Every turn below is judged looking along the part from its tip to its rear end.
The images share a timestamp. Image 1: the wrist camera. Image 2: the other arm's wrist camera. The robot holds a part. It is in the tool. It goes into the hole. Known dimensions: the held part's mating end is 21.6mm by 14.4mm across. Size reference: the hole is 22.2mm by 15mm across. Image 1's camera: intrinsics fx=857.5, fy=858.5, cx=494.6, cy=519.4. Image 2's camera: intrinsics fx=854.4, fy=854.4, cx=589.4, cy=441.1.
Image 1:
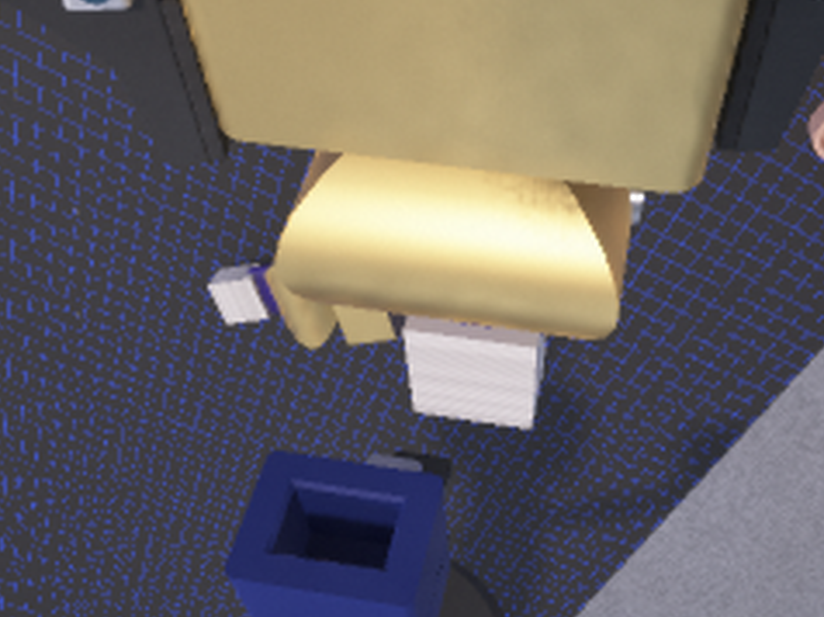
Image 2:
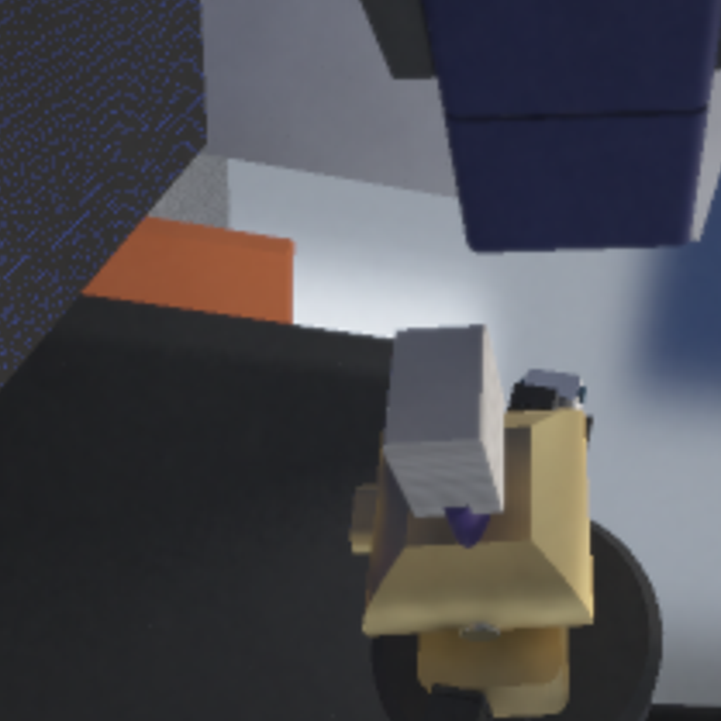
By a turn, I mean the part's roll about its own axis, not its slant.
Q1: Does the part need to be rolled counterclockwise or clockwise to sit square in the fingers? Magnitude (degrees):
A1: clockwise, 12 degrees
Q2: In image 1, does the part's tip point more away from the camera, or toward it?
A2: away
